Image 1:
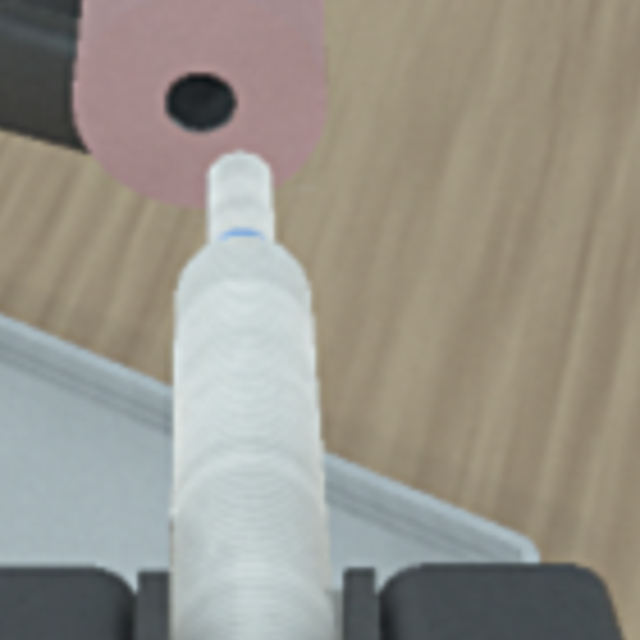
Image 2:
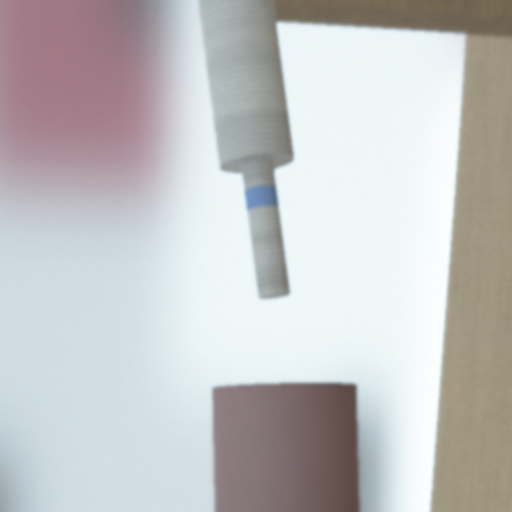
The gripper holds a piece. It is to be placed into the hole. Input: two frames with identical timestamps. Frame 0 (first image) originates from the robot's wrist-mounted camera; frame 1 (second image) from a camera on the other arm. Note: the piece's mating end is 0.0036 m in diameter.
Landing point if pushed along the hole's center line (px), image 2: [276, 387]
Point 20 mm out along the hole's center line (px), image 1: [193, 299]
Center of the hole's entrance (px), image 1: [200, 103]

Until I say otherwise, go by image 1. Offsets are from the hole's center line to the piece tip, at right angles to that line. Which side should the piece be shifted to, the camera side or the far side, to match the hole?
The far side, 0.9 mm.

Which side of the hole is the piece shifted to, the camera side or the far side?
The camera side, 0.9 mm.
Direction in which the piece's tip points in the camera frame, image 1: [-0.03, -0.50, 0.87]
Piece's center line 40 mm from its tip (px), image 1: [251, 597]

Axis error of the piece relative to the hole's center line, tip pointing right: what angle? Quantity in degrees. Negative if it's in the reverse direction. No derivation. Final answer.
-1.0

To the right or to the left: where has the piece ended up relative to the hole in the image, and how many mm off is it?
To the right, 2.4 mm

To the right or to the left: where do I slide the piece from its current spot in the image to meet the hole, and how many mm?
To the left, 2.4 mm
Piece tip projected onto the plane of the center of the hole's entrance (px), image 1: [240, 91]
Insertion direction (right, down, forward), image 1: [-0.01, -0.59, 0.81]

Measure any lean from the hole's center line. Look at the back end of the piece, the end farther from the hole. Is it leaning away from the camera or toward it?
Toward it

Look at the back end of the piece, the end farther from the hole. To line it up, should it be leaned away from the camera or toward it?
Away
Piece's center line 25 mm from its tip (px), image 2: [243, 63]
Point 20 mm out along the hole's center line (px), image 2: [280, 191]
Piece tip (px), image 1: [239, 179]
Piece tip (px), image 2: [274, 296]
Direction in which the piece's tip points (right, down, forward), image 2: [0.13, 0.99, -0.04]
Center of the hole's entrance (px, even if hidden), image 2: [284, 385]
